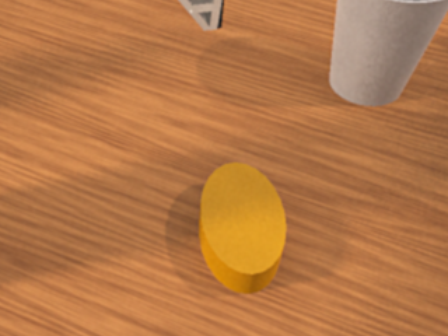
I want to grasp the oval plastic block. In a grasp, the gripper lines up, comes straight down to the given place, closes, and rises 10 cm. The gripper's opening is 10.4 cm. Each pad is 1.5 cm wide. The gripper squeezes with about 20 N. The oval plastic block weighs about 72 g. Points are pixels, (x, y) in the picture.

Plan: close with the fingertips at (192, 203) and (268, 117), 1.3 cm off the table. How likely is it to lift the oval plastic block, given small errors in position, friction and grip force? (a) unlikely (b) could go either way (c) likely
a
